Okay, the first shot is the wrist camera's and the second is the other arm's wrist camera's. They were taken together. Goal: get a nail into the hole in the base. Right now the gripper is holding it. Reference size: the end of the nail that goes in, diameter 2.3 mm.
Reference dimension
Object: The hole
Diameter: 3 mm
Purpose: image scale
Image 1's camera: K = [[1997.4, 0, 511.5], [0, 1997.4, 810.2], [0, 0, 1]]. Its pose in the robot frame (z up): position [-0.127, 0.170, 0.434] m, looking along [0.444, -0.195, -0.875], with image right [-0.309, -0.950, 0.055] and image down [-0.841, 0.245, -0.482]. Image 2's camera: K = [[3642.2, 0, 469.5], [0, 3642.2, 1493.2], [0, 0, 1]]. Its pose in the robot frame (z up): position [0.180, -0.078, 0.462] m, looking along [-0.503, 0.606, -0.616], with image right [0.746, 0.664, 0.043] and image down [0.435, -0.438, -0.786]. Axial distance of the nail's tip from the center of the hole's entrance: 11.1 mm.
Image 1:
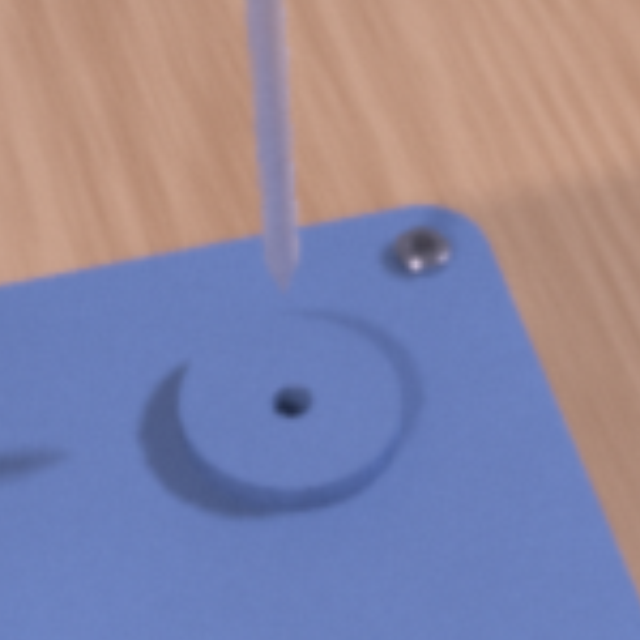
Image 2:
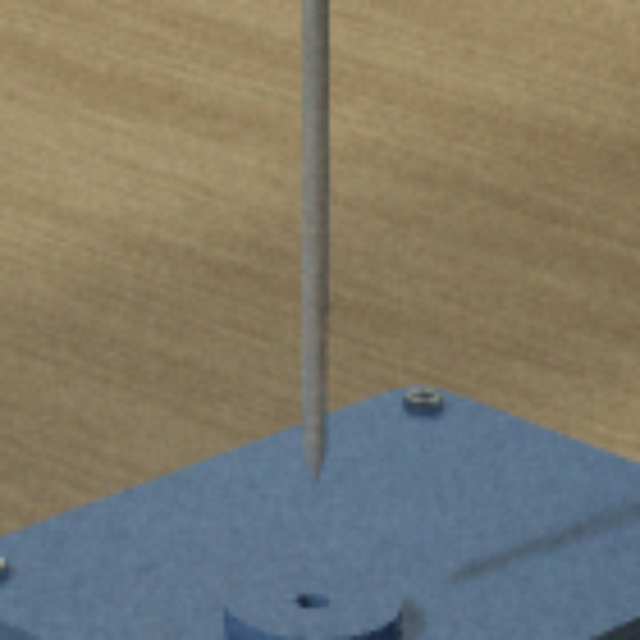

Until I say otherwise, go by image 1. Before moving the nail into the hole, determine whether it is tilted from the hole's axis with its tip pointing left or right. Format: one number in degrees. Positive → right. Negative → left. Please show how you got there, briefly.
Tip at (283, 291)
20 mm back along its center line: (268, 60)
If it were straight, that would be at (268, 51)
The difference has a component of 1.0 px left
At about 17.06 px/mm, that's 1.0 / 17.06 = 0.1 mm
Its back end leans asin(0.1 / 20) = 0° that way
=> 0
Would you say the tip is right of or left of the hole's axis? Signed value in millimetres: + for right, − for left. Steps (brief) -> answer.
Tip at (283, 291), hole at (290, 400)
Gap along the axis ≈ 11.1 mm
Pushed straight in, it lands at (290, 400)
Its miss has a component of 0.1 px left
Scale that way ≈ 13.83 px/mm
Offset = 0.1 / 13.83 = 0.0 mm
=> 0.0
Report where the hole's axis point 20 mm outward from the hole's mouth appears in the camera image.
(277, 193)
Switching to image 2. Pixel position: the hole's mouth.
(313, 600)
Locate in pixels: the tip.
(315, 484)
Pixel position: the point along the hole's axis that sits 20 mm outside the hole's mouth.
(317, 387)
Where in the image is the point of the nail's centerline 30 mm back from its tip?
(314, 139)
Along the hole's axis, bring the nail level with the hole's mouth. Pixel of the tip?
(313, 600)
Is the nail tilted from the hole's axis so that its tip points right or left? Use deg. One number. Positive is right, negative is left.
1
